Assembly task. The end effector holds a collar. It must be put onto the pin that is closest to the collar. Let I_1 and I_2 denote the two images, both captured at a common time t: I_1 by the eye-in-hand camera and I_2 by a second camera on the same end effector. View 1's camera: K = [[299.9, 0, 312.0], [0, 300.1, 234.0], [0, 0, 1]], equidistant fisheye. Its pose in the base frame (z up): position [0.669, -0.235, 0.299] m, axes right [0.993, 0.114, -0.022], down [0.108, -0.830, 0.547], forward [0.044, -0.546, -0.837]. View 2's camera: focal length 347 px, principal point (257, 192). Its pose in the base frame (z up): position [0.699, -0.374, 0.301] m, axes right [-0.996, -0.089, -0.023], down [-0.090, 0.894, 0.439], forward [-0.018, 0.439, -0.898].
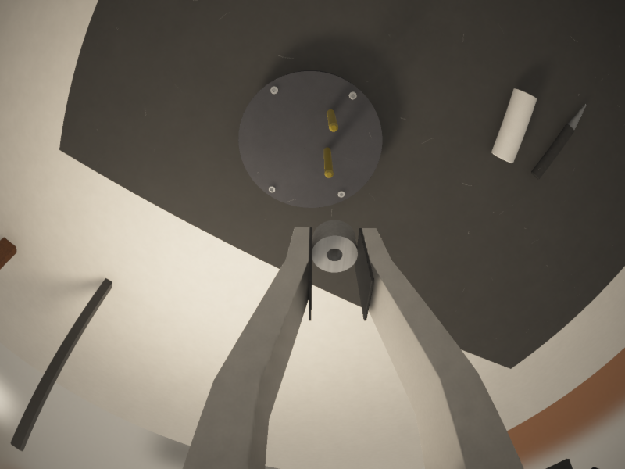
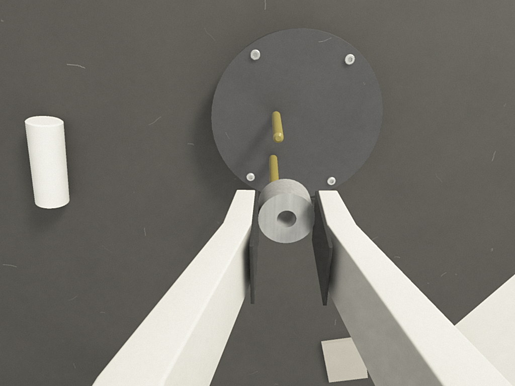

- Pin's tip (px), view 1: (329, 174)
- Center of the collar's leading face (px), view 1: (334, 238)
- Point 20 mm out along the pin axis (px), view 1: (330, 185)
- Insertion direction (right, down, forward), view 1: [0.02, -0.55, 0.84]
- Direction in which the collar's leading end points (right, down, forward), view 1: [0.04, -0.56, 0.83]
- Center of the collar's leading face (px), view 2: (284, 202)
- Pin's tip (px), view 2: (278, 138)
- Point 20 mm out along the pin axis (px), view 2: (279, 149)
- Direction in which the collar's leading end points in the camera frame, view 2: [0.00, -0.43, 0.90]
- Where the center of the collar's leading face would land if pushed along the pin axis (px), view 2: (277, 139)
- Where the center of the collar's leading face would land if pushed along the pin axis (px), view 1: (329, 173)
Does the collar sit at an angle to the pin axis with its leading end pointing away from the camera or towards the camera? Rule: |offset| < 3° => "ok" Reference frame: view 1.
ok
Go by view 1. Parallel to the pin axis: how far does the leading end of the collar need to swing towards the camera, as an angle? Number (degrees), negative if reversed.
0
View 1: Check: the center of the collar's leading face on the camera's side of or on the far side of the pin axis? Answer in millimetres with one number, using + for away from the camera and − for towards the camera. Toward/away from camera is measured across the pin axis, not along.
-1
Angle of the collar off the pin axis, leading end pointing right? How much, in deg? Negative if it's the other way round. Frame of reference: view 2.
-1
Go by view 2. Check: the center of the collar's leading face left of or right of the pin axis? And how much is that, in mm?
0 mm
